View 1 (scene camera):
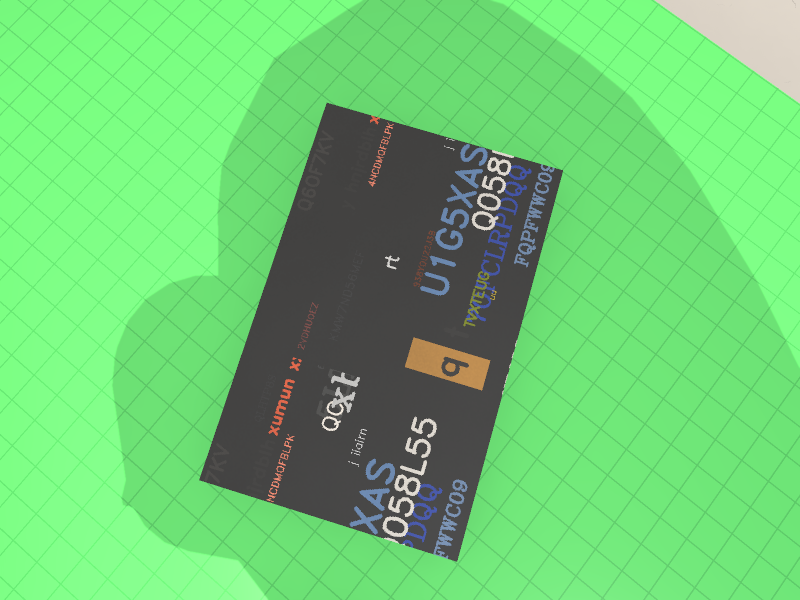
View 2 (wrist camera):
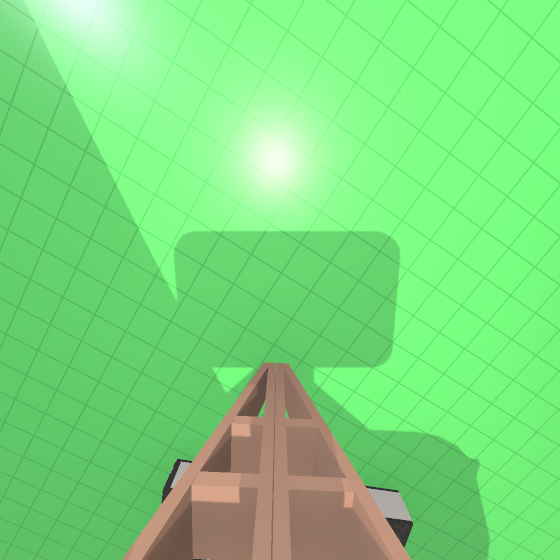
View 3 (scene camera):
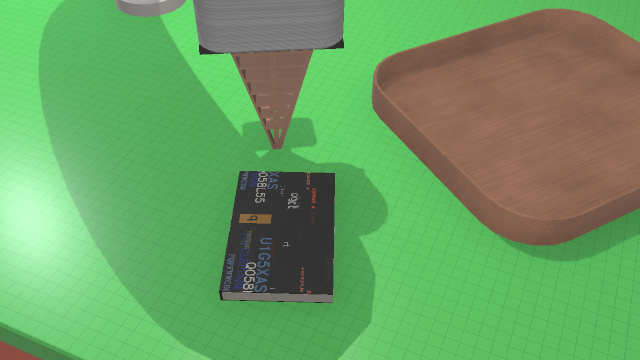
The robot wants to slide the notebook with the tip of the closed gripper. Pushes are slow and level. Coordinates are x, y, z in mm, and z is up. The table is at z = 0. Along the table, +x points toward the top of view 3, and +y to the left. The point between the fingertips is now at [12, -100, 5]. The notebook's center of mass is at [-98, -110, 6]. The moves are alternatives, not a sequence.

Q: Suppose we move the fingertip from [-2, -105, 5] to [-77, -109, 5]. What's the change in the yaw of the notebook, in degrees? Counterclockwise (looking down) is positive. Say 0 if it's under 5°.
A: 0

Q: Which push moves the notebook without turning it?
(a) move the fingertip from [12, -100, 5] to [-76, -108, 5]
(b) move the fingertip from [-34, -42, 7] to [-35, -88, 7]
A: (a)

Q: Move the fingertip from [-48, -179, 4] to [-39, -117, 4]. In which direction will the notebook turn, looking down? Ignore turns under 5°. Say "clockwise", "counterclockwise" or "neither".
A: counterclockwise

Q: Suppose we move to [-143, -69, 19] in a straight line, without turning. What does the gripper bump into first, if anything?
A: The notebook

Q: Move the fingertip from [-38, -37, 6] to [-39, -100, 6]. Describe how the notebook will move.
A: It slides, and turns clockwise by about 20° (seen from above).

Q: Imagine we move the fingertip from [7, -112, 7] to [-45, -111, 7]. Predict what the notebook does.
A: It slides along with almost no turn.

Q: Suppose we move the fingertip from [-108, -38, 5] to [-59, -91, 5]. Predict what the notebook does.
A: It slides, and turns clockwise by about 20° (seen from above).

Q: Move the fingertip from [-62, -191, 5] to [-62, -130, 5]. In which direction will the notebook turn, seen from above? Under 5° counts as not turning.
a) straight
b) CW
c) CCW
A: c

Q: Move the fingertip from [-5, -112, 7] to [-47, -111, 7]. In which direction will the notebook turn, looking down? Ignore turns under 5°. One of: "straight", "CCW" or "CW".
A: straight
